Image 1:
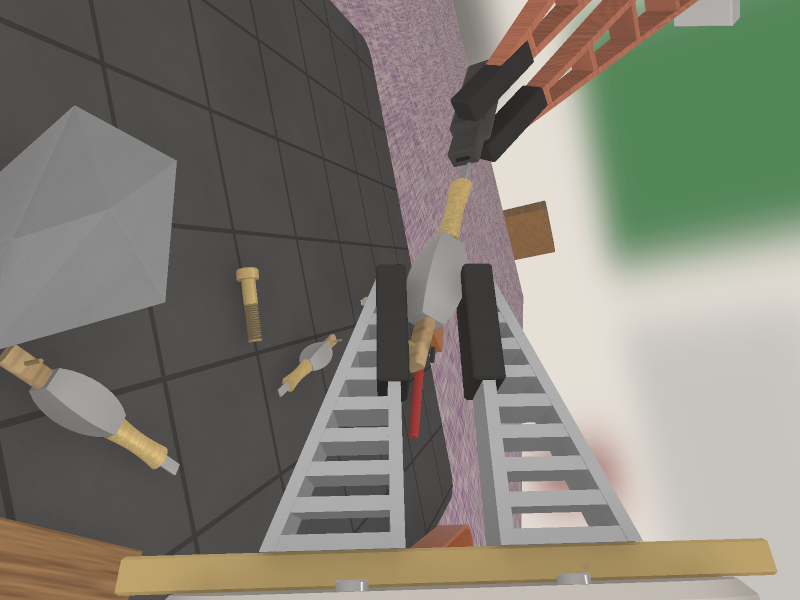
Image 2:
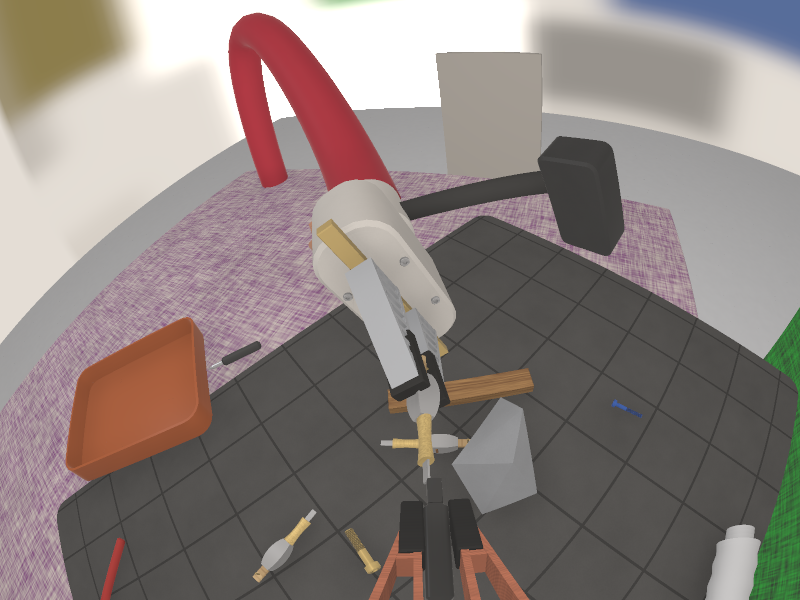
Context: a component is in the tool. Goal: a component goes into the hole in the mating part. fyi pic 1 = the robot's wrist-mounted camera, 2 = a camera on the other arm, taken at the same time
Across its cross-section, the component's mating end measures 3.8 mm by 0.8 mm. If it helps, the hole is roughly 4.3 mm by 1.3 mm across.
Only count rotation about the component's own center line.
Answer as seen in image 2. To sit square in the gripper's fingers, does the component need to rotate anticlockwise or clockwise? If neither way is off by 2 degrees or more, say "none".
Clockwise
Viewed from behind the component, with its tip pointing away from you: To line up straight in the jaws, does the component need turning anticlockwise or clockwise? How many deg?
Anticlockwise, 32 degrees
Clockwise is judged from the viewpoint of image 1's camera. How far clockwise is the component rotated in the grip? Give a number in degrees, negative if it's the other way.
32
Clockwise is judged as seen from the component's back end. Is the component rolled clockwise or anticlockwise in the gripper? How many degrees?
Clockwise, 32 degrees
